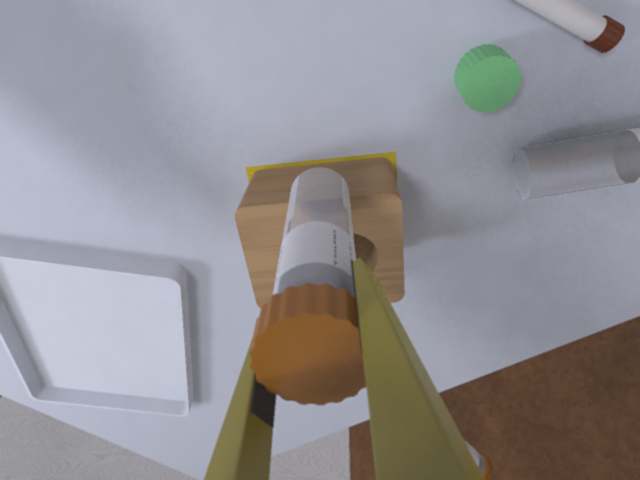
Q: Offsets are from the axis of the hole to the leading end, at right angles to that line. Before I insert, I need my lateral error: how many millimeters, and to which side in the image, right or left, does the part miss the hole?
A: 14.9 mm, left

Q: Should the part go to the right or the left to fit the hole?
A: It should go to the right.

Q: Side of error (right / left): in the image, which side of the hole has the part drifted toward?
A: Left

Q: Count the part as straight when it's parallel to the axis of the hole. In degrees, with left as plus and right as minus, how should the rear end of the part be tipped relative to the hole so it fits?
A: +1.8°

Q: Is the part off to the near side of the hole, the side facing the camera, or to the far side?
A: near

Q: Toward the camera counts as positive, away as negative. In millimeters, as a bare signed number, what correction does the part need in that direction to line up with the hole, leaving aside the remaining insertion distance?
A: -35.2

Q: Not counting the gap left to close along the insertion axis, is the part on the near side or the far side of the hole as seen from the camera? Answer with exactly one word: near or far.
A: near
